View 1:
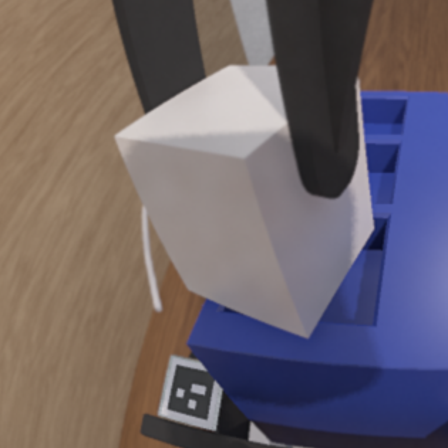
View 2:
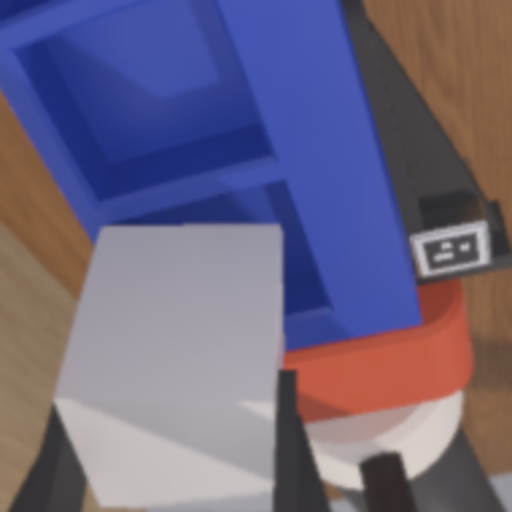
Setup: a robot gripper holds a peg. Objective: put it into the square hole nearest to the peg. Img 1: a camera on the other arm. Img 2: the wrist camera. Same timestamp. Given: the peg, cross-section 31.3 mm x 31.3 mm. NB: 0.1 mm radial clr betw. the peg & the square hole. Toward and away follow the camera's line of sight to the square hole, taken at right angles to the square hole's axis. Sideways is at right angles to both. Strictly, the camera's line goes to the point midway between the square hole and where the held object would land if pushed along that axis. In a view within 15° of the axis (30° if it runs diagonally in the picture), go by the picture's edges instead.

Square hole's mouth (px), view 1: (309, 258)
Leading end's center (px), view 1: (280, 259)
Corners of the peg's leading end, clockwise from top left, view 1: (264, 203), (374, 228), (308, 338), (188, 289)
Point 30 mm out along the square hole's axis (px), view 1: (282, 137)
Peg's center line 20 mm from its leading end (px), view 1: (256, 183)
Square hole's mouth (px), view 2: (224, 270)
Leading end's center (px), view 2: (198, 290)
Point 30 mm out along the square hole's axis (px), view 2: (213, 401)
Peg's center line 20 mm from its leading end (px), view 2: (186, 374)
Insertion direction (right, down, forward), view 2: [-0.02, -0.76, 0.65]
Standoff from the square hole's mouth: 0.14 cm
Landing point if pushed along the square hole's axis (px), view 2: (198, 284)
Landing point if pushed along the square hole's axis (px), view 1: (282, 264)

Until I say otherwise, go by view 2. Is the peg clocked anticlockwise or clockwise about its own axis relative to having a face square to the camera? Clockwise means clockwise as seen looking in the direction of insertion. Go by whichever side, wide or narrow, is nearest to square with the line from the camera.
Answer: Anticlockwise

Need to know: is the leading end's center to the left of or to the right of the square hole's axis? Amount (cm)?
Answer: 0.44 cm left

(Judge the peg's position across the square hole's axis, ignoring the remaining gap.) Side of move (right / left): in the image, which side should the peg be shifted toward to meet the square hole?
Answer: Right

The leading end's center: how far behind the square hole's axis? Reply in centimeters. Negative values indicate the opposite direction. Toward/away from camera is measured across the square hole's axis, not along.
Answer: +0.43

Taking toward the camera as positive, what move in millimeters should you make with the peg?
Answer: 4.3 mm

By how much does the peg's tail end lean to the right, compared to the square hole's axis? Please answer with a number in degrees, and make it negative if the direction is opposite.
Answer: -1

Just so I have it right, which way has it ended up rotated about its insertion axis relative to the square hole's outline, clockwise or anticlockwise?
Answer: Clockwise

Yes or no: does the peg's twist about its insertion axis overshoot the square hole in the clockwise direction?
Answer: Yes
